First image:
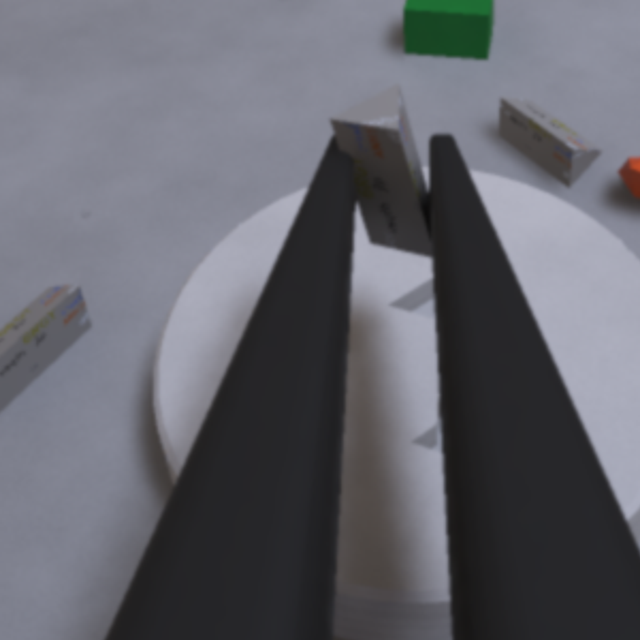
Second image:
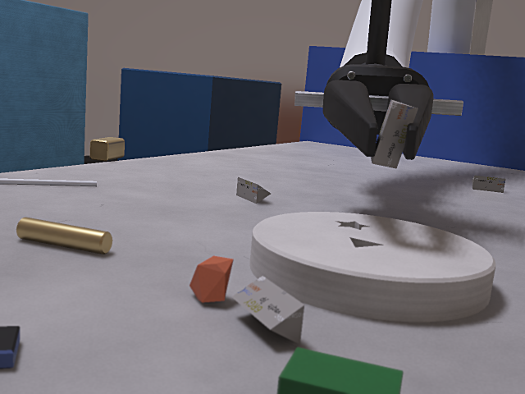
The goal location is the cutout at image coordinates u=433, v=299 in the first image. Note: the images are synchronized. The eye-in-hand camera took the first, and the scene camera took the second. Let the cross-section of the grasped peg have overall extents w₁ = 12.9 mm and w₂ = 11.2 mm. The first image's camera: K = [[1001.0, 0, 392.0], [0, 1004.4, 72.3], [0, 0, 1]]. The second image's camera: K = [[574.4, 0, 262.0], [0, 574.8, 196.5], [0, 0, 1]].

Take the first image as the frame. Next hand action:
Swing the grasped peg's upper end 11° to the right and 3° toward the viewer, pivoting on its tip. Roll it 7° anticlockwise, as seen from its upper end. Move the grasped peg 4 mm to the right and 14 mm away from the viewer. Then slide it straight in.

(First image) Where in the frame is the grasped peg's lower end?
(412, 236)

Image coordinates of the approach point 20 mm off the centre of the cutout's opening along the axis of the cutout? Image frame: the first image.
(432, 227)

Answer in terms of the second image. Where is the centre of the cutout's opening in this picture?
(363, 243)

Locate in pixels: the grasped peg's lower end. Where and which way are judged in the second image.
(379, 163)

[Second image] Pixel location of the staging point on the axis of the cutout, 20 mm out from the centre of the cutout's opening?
(369, 196)

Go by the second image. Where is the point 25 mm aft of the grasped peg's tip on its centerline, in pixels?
(399, 107)

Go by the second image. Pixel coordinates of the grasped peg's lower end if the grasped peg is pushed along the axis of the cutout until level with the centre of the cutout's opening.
(370, 235)

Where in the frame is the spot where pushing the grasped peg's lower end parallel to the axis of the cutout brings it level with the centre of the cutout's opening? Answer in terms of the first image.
(416, 358)
